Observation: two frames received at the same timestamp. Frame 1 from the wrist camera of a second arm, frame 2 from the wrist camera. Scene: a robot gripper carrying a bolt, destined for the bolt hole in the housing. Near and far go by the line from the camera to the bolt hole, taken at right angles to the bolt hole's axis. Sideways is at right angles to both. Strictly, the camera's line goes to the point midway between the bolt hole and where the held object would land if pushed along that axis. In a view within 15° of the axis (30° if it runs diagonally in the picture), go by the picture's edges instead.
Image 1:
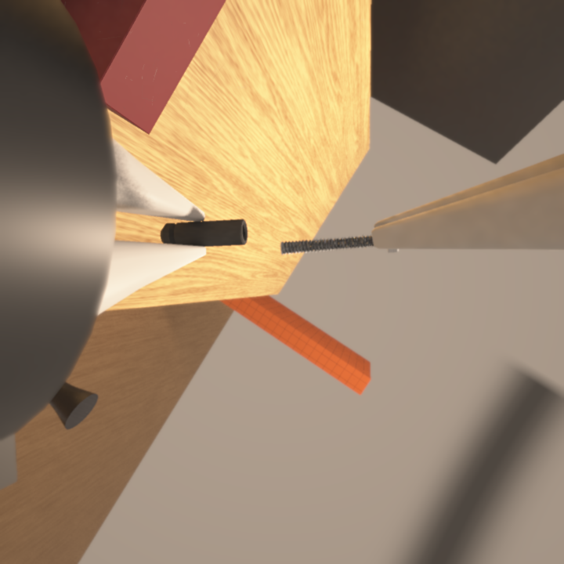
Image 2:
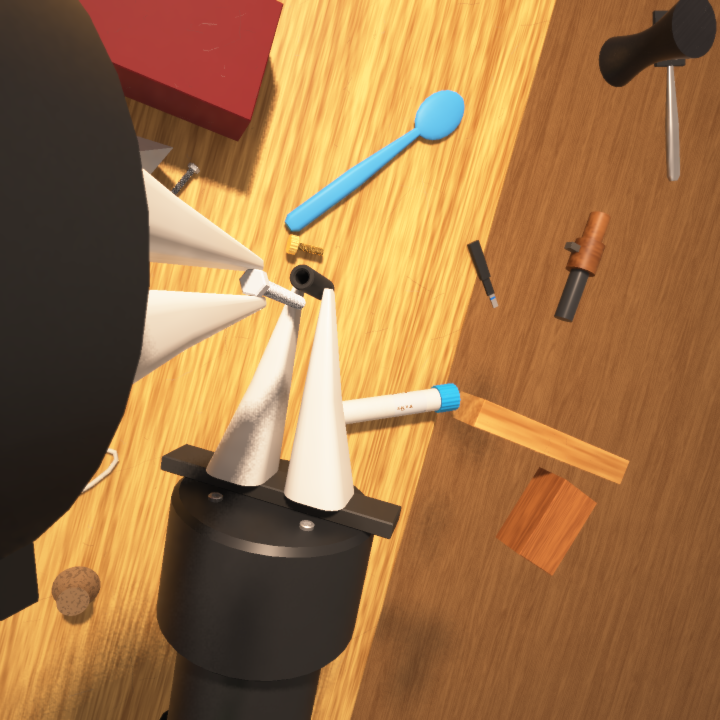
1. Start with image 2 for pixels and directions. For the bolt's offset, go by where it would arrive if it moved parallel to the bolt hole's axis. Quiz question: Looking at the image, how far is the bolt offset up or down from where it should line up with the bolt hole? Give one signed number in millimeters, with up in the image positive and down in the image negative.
-7.3 mm

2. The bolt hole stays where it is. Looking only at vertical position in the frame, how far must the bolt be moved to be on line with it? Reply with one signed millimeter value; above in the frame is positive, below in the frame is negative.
+7.3 mm

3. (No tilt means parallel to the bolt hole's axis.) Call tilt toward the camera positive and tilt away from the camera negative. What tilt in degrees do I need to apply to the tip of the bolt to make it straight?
-2°

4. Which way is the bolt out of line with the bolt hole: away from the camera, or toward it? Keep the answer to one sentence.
It is out of line toward the camera.
